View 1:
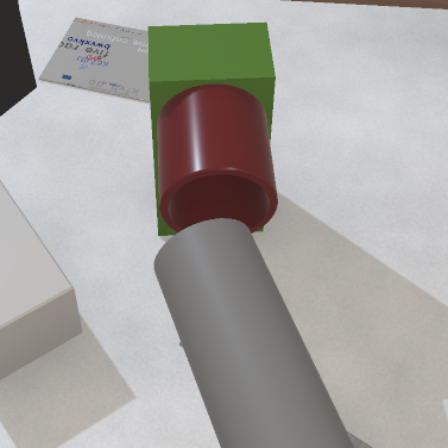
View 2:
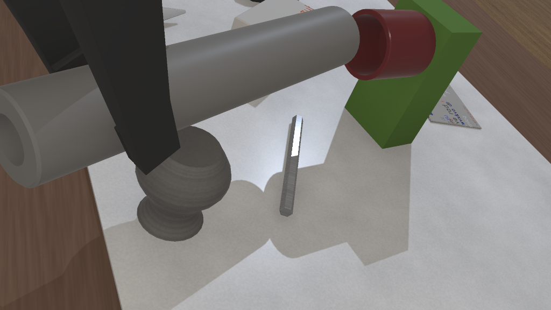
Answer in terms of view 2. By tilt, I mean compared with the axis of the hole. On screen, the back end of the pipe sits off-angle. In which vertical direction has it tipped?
Down
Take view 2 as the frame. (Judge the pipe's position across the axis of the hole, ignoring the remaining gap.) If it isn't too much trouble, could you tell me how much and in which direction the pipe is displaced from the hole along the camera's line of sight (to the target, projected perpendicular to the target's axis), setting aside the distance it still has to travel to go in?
3 mm away from the camera
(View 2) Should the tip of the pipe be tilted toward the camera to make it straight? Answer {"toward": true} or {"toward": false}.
{"toward": true}
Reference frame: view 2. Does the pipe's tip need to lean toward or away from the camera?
It needs to lean toward the camera.
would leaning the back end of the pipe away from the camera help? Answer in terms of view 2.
yes
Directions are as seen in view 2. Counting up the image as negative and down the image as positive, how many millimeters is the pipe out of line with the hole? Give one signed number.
-4 mm
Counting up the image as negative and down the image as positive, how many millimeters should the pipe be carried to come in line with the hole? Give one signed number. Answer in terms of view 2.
+4 mm
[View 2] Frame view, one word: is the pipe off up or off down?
up
